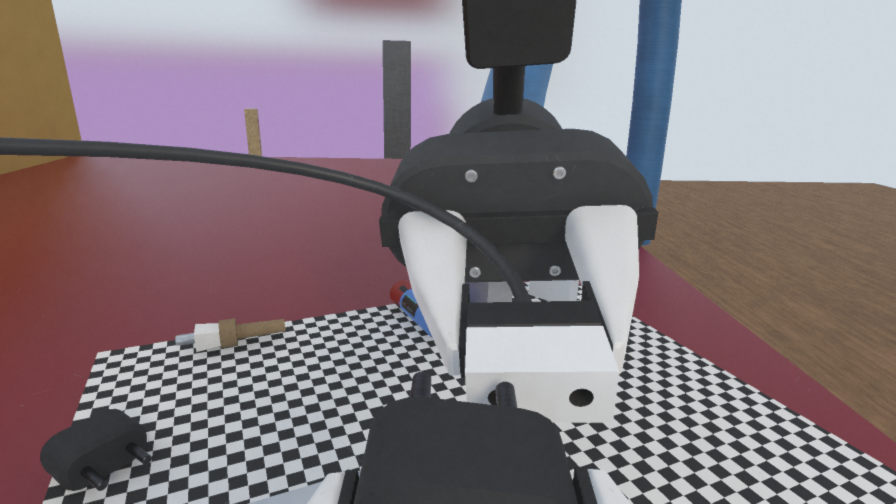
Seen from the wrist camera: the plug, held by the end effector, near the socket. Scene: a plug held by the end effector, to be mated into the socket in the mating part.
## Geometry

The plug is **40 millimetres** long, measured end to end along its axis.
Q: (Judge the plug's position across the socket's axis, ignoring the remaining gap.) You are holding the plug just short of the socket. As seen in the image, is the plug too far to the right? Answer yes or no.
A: No
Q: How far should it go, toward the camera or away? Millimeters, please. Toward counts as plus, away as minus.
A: -8 mm
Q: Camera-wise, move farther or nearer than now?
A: Farther
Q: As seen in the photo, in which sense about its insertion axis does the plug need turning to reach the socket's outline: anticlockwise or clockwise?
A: anticlockwise
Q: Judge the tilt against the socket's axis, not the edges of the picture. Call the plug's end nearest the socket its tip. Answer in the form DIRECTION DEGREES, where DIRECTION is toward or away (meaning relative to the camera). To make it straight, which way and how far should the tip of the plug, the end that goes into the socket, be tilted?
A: toward 3
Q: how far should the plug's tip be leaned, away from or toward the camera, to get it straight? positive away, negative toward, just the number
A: -3°
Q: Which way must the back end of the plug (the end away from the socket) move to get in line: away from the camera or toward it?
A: Away from the camera
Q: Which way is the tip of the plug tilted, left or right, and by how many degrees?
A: Left, 3 degrees
